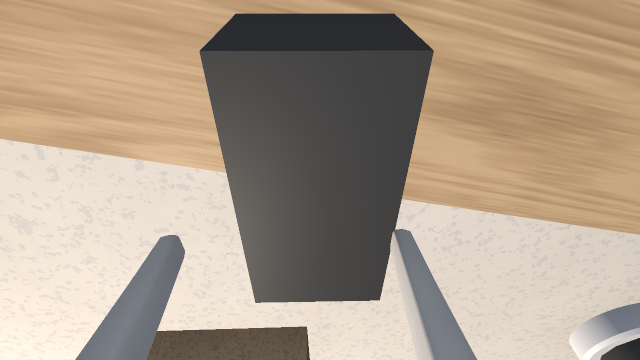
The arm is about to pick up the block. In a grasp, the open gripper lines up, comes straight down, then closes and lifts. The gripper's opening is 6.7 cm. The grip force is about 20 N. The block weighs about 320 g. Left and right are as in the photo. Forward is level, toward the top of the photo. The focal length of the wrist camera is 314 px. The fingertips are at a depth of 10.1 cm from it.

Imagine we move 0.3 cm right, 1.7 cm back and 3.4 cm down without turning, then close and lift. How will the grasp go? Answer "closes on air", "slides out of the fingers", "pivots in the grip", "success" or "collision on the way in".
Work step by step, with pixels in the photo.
Open fingertips: [224, 209] and [376, 206]
Their height above the table: 3.2 cm
Way in: a finger hits the block at [384, 242].
Answer: collision on the way in

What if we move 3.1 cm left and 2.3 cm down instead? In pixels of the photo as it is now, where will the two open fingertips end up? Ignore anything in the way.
[117, 198] and [296, 194]

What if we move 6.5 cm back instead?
[221, 341] and [371, 336]

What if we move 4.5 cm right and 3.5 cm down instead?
[320, 176] and [482, 172]
